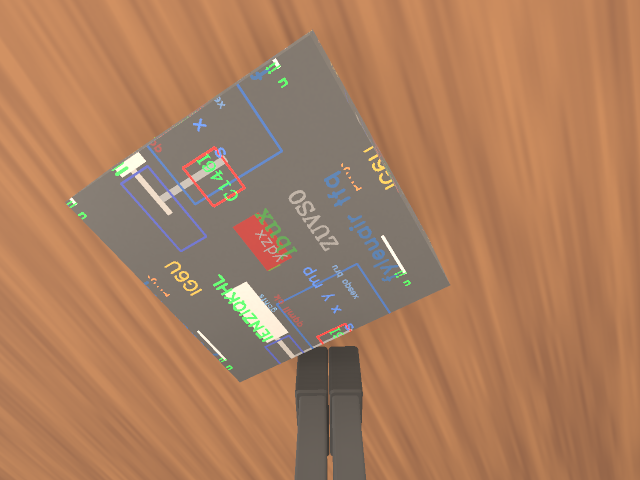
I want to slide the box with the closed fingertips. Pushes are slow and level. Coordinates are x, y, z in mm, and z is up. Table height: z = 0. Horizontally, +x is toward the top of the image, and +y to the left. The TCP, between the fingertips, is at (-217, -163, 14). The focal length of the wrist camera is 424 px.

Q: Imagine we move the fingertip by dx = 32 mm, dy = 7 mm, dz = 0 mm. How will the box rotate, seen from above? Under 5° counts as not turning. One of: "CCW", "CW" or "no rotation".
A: no rotation
